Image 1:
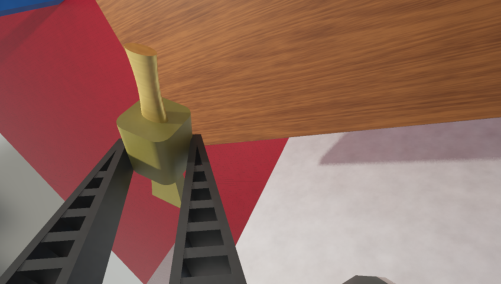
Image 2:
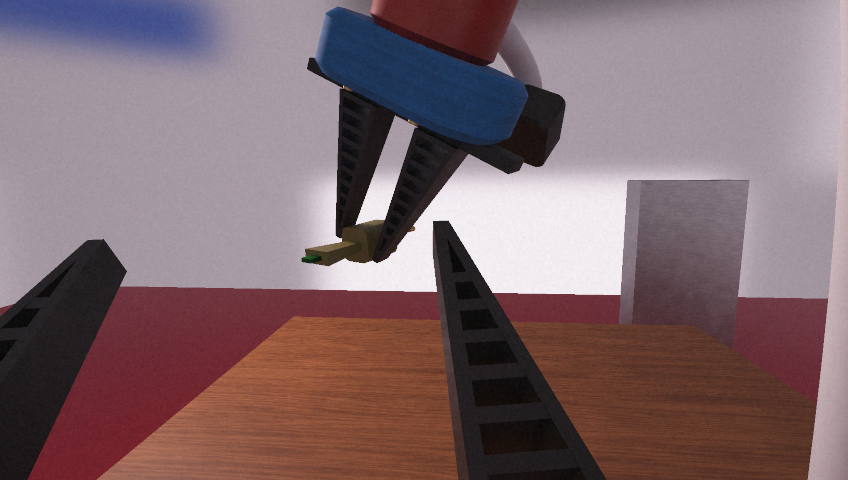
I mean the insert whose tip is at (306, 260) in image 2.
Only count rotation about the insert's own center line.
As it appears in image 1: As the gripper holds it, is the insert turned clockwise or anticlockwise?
Clockwise
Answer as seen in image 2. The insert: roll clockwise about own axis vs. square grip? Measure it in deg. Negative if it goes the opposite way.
-27.9
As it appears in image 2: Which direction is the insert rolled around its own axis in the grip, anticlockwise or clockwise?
Anticlockwise
